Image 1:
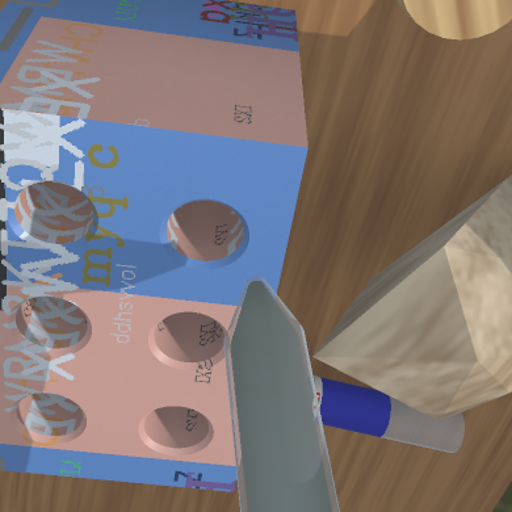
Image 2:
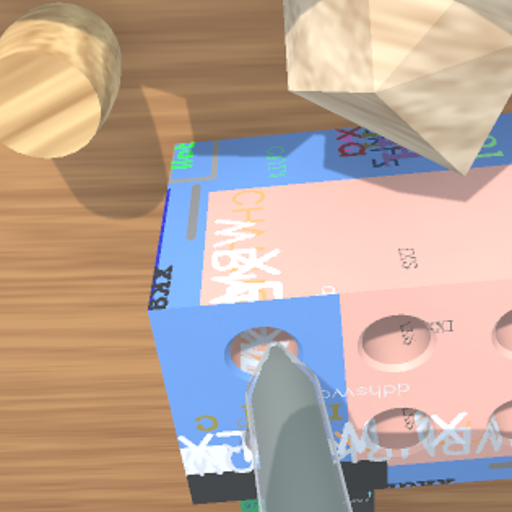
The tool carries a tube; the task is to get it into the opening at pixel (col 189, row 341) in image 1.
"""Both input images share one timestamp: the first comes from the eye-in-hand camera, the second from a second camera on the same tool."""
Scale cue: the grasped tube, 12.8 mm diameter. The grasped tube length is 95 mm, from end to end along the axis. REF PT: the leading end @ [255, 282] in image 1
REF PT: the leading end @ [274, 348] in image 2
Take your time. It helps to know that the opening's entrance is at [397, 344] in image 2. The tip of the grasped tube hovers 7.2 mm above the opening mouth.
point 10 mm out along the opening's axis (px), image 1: [184, 384]
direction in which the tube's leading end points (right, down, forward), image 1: [-0.12, -0.62, 0.78]
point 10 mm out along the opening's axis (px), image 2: [405, 386]
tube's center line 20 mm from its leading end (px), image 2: [290, 431]
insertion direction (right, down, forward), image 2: [-0.03, -0.48, 0.88]
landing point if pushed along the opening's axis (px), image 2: [273, 319]
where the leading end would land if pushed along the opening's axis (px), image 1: [256, 254]
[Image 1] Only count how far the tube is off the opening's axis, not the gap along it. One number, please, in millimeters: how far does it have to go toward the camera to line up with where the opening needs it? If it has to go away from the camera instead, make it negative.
-22 mm
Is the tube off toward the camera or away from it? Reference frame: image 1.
toward
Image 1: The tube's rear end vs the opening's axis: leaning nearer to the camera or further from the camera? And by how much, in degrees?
7° further
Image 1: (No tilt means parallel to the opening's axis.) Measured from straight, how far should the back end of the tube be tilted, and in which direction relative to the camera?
7°, toward the camera
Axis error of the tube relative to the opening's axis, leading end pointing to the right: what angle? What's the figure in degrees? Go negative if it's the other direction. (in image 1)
-8
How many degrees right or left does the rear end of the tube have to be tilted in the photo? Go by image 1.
8° left.
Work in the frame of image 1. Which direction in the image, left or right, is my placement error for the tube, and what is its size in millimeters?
Right, 11 mm
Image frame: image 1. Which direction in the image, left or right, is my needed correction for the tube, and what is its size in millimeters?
Left, 11 mm
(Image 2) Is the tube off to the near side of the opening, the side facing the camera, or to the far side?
near
